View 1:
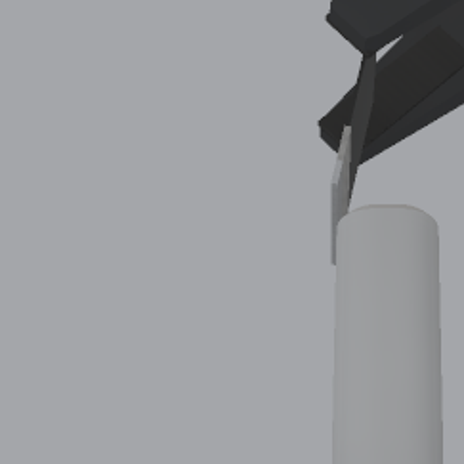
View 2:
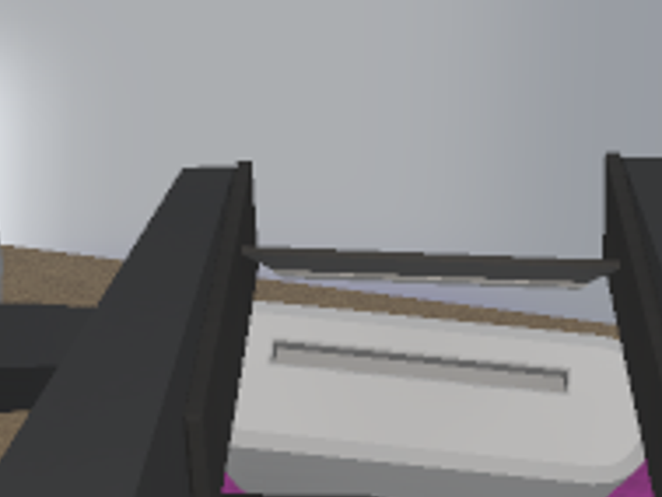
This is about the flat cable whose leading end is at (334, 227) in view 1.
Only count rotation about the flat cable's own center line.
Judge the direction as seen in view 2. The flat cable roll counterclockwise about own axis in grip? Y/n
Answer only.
No
